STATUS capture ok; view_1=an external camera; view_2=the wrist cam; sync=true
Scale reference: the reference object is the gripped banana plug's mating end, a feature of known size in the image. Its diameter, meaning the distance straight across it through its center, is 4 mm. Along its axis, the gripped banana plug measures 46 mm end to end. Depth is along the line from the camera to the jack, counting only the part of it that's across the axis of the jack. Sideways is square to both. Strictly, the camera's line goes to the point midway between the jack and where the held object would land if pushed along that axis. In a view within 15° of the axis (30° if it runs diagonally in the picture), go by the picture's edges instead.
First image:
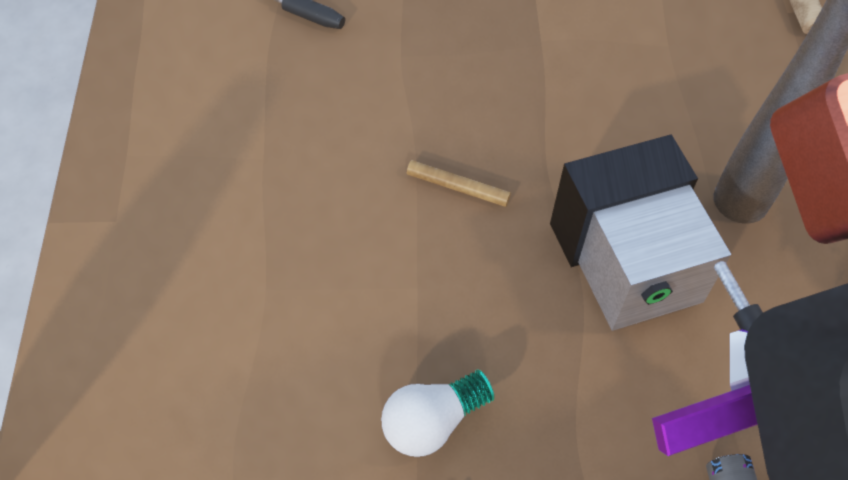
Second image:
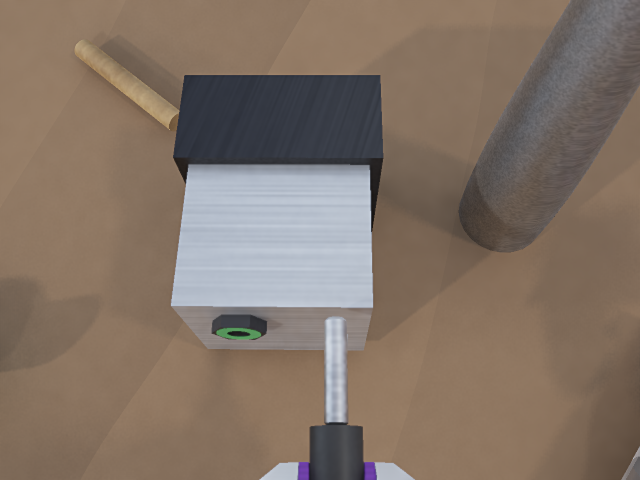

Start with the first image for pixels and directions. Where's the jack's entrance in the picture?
(658, 296)
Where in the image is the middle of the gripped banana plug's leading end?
(718, 263)
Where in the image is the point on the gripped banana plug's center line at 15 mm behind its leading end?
(741, 302)
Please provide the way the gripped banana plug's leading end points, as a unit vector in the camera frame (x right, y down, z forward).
[-0.33, -0.82, 0.46]
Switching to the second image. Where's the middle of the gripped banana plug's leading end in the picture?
(335, 318)
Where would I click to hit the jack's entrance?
(238, 333)
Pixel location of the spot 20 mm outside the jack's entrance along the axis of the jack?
(230, 442)
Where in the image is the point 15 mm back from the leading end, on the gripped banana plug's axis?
(336, 407)
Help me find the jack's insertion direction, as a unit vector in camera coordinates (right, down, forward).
[0.01, -0.91, 0.41]
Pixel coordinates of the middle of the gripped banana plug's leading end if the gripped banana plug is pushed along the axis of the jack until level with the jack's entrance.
(335, 317)
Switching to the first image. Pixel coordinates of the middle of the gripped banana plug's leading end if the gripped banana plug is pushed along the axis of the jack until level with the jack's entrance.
(718, 263)
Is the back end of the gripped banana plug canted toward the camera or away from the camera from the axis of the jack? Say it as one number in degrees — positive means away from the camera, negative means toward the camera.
2
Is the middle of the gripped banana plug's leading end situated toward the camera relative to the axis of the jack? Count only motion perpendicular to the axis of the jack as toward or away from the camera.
Yes
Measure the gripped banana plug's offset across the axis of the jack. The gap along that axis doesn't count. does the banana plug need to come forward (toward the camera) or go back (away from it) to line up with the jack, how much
back, 2.2 mm
